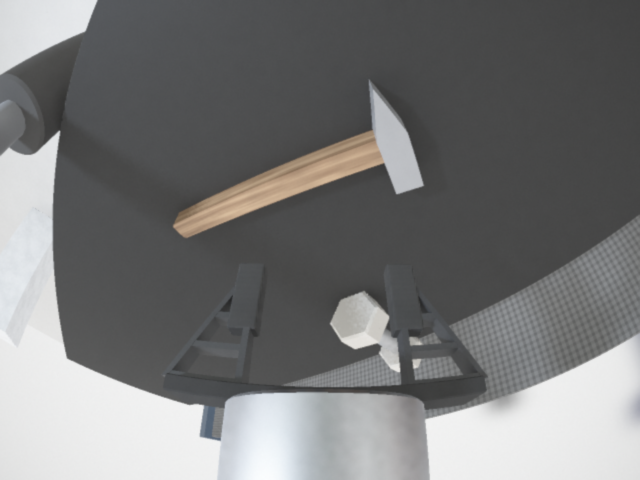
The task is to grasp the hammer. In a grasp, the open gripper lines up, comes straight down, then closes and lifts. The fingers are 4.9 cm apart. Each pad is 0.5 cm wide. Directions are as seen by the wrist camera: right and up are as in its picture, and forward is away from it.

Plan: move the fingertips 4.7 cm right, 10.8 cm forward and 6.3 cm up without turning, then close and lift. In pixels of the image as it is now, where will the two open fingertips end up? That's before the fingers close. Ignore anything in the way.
(351, 174) and (412, 176)

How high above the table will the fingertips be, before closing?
1.0 cm

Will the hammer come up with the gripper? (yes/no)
no
